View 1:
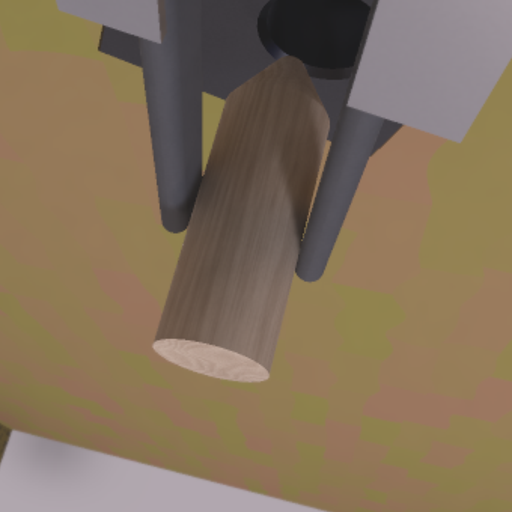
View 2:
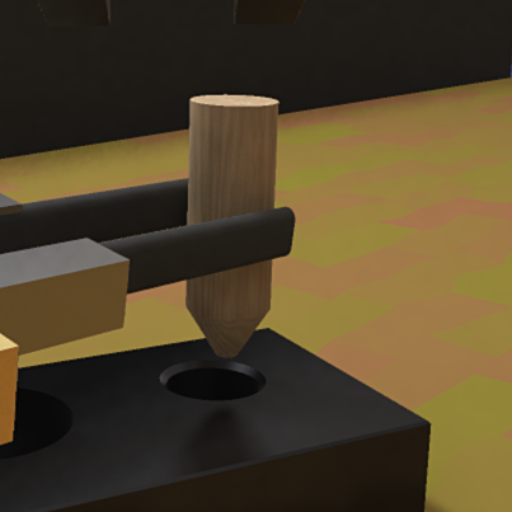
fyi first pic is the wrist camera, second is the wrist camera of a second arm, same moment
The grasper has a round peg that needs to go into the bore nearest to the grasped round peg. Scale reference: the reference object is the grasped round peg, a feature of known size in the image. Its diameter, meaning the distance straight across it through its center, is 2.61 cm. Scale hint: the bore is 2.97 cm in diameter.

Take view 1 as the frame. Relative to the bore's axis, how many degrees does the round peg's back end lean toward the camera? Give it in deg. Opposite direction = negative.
0.0
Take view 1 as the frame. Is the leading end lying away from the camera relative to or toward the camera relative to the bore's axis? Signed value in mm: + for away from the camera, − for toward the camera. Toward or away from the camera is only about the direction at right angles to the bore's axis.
0
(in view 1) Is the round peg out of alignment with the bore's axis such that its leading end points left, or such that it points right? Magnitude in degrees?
Left, 0.3°
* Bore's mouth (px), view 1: [321, 36]
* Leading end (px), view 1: [290, 64]
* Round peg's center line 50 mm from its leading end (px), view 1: [242, 243]
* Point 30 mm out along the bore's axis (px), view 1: [295, 137]
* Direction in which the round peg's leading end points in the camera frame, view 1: [0.26, -0.91, 0.31]
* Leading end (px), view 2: [226, 353]
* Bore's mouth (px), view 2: [213, 379]
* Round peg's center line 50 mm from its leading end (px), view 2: [231, 196]
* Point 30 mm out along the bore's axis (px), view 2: [215, 288]
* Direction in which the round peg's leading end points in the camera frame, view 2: [-0.03, 0.98, 0.20]
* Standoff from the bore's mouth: 10 mm
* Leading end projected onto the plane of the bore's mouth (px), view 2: [225, 384]
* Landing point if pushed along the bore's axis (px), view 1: [299, 32]
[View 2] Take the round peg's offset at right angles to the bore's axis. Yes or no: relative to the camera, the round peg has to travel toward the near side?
No
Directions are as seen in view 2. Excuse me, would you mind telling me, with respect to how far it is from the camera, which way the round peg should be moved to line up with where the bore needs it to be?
Farther from the camera
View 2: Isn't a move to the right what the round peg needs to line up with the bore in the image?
No
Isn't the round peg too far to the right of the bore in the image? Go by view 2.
Yes
